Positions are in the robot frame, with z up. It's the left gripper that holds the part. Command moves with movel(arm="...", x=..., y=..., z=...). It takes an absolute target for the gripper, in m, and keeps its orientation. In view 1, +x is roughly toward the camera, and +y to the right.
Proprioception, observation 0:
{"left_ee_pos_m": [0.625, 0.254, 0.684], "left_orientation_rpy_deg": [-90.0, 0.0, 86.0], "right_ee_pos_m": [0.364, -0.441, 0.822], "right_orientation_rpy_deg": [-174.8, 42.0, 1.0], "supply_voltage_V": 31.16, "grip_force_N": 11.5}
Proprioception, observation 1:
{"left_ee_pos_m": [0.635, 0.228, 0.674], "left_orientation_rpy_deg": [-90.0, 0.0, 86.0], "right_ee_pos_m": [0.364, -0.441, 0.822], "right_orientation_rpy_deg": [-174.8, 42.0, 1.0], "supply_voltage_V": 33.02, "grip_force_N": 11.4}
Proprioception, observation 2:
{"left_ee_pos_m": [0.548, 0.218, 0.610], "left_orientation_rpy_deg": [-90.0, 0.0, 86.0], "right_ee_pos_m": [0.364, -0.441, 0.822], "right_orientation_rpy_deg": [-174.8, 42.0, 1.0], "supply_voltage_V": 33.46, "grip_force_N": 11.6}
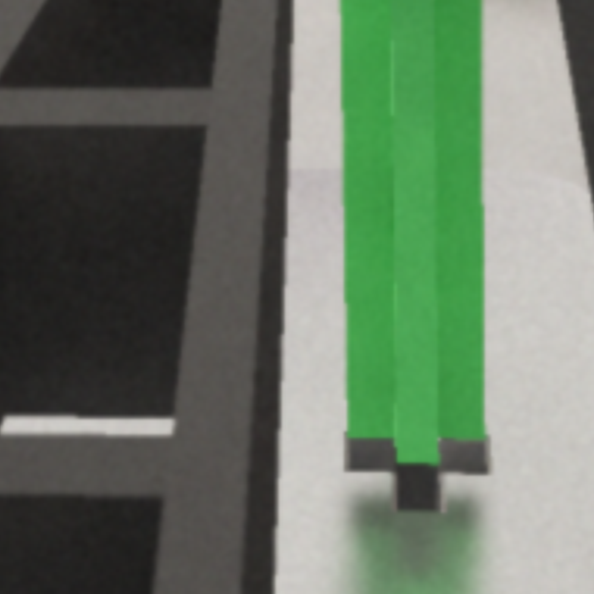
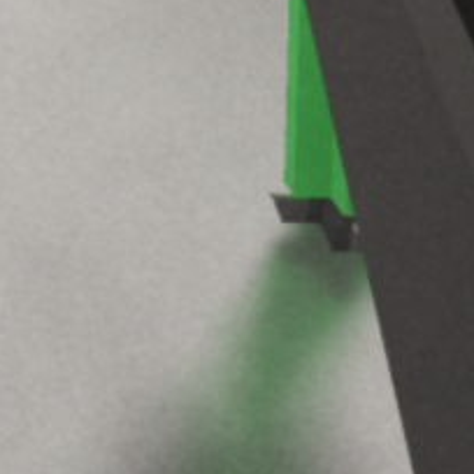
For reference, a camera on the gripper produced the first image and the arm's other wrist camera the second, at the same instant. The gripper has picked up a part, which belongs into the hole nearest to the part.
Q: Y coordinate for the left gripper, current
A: 0.218
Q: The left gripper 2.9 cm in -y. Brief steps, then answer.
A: Now at [0.548, 0.218, 0.610]
Move by [0.000, -0.029, 0.000]
x: 0.548 + 0.000 = 0.548
y: 0.218 - 0.029 = 0.189
z: 0.610 + 0.000 = 0.610
Answer: movel(arm="left", x=0.548, y=0.189, z=0.610)
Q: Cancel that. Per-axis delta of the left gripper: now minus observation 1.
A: [-0.087, -0.010, -0.064]
